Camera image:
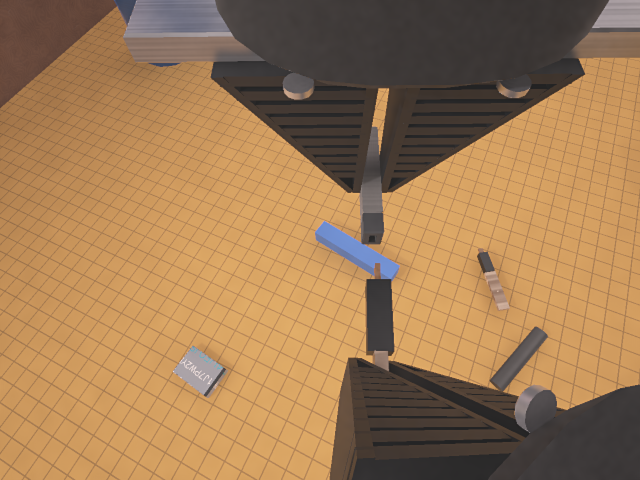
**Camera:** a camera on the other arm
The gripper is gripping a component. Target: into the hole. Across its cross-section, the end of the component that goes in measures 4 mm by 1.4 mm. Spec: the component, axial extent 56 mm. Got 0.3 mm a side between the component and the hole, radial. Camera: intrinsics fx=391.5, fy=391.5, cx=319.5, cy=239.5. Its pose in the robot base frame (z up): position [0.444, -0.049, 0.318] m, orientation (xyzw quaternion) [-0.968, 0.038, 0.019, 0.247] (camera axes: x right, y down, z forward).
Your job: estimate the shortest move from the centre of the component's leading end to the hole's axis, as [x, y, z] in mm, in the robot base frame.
[-0.8, 0.1, -0.7]
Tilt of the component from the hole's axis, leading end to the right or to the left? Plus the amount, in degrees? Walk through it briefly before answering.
Leading end at [377, 265]
20 mm back along its center line: [379, 341]
If it were straight, that would be at [381, 341]
The difference has a component of 1.8 px to the left
At about 4.1 px/mm, that's 1.8 / 4.1 = 0.4 mm
Its tail end leans asin(0.4 / 20) = 1° that way, so its leading end points to the right
Final answer: right, 1°
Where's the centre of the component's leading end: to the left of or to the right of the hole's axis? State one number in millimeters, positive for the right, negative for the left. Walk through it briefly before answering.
Leading end at [377, 265], hole at [372, 239]
Gap along the axis ≈ 8.0 mm
Pushed straight in, it lands at [375, 238]
Its miss has a component of 3.2 px to the right
Scale that way ≈ 3.65 px/mm
Offset = 3.2 / 3.65 = 0.9 mm
Final answer: 0.9
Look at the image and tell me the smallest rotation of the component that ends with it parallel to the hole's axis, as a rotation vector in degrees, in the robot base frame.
[0, 0, 1]
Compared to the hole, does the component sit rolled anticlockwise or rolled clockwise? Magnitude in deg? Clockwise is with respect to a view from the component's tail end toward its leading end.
Can't tell exactly from this view: probably between 25° clockwise and 6° anticlockwise. I'd look again from closer, or from another side.
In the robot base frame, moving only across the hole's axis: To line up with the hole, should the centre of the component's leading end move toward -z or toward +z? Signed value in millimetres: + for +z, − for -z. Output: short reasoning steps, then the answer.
Move to the right ≈ -0.9 mm, along [0.99, -0.08, 0.09]
Move away from the viewer ≈ 0.7 mm, along [0.10, 0.07, -0.99]
z: -0.9 × 0.09 + 0.7 × -0.99 = -0.8 mm
Final answer: -0.8
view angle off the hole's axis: 66°
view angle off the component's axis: 70°
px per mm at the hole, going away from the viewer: 1.5
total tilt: 1°
